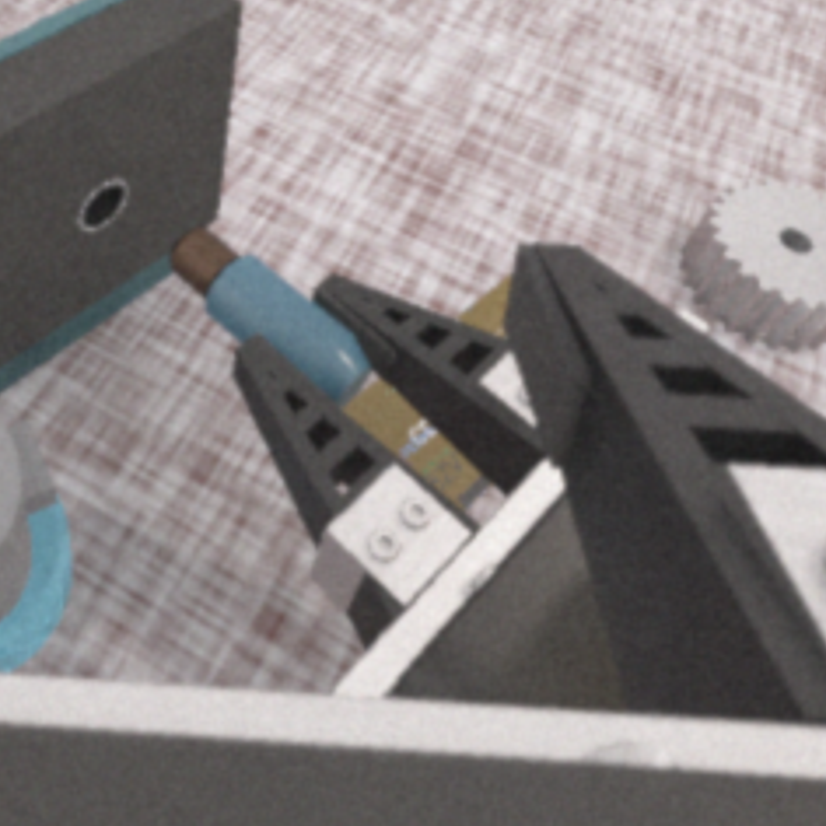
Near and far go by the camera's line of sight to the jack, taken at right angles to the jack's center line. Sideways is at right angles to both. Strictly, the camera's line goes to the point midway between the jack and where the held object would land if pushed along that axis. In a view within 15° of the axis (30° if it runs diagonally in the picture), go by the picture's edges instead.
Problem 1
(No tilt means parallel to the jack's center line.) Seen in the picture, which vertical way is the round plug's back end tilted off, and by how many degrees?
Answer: Up, 2°
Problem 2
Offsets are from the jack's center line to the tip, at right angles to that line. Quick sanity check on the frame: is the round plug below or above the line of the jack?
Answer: Above
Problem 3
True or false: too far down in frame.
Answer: False
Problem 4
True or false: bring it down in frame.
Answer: True
